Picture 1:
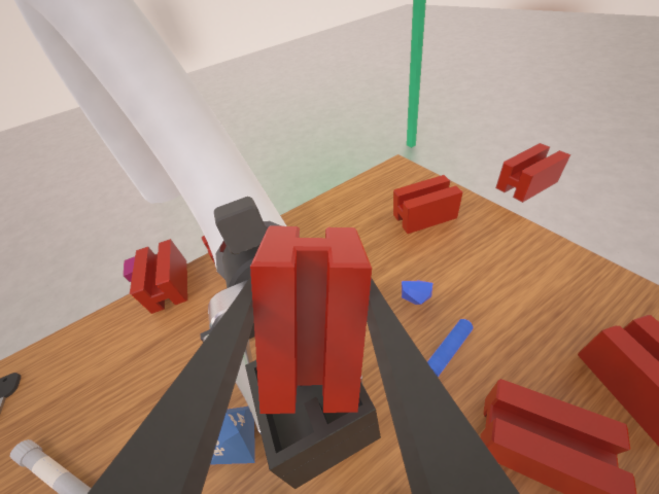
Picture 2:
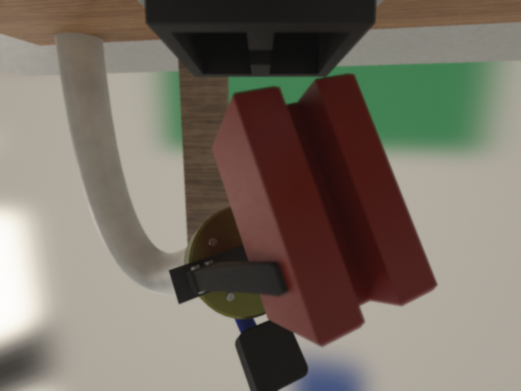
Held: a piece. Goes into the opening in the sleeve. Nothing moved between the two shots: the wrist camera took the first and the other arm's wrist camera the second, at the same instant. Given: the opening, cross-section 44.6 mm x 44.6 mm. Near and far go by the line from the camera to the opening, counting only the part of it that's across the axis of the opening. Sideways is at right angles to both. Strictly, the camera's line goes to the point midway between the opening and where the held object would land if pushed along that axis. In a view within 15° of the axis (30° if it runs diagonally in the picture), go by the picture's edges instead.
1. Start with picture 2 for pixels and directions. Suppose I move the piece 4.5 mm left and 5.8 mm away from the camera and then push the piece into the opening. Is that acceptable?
Not yet. That move goes the wrong way. Swing the piece's back end 19° left and 15° away from the camera, pivoting on its tip. Roll it 20° counterclockwise, as seen from its back end. Shift the piece 4.5 mm left and 5.8 mm towards the camera. Then slide it straight in.

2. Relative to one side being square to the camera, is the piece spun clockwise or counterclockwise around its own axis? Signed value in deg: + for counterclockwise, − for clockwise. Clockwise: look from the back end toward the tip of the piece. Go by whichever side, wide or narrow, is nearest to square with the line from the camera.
-27
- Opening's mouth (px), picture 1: (304, 385)
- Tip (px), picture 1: (310, 377)
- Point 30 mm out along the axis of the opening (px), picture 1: (289, 357)
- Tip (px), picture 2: (273, 112)
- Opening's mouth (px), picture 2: (260, 57)
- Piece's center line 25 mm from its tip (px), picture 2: (298, 180)
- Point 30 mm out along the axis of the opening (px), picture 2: (260, 153)
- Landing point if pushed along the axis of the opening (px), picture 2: (274, 62)
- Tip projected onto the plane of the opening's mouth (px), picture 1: (316, 390)

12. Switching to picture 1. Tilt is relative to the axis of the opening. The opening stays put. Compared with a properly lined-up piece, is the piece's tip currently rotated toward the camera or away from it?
The tip is rotated 13° toward the camera.

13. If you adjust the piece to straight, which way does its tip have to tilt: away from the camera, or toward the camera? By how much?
Away from the camera, 13 degrees
